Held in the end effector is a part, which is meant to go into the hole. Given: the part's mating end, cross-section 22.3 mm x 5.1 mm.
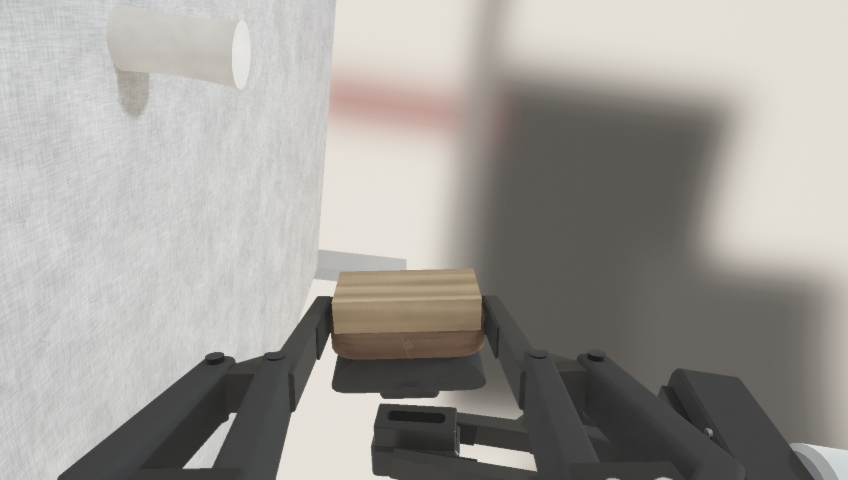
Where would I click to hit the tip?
(409, 394)

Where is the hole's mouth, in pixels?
(415, 416)

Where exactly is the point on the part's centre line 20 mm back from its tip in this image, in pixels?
(408, 349)

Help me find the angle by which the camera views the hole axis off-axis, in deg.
48.6°

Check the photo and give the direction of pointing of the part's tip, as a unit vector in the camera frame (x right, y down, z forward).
[0.01, 0.92, 0.38]

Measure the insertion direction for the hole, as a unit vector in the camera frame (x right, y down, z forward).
[0.01, 0.92, 0.38]

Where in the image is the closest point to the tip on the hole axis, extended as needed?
(415, 393)

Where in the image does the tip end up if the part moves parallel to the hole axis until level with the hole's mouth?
(410, 417)

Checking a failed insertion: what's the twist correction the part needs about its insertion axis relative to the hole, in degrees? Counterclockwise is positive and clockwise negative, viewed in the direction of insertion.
-7.3°

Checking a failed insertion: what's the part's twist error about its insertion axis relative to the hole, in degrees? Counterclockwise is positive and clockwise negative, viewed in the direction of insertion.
7.3°

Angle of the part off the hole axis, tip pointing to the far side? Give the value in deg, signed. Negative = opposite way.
0.0

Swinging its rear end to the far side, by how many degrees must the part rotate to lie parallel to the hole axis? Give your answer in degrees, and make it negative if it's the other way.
0.0

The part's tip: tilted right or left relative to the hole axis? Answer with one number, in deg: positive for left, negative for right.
0.0

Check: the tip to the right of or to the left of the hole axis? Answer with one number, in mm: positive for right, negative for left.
-2

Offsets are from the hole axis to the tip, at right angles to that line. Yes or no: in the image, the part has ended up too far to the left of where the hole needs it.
Yes
